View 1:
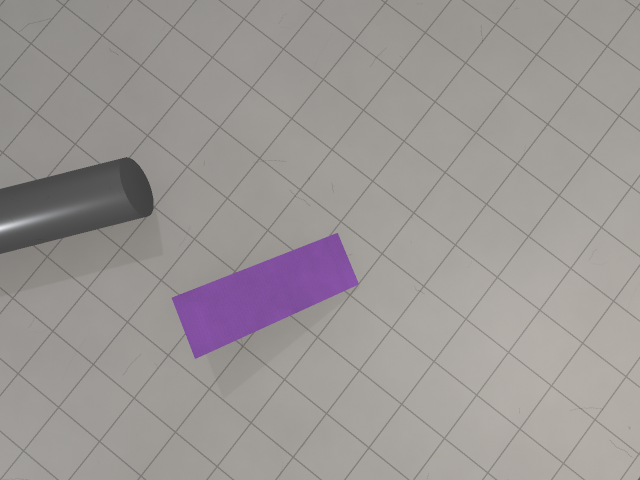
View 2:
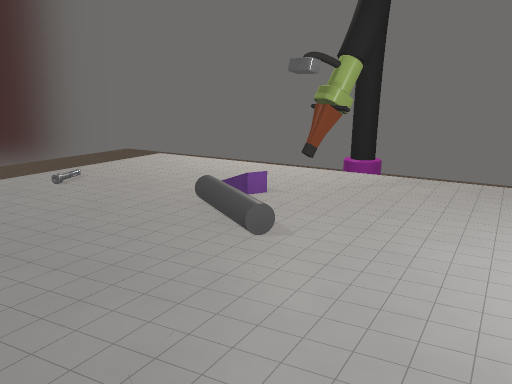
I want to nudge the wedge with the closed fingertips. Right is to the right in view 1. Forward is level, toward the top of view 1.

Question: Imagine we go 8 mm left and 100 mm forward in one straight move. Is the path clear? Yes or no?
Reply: Yes
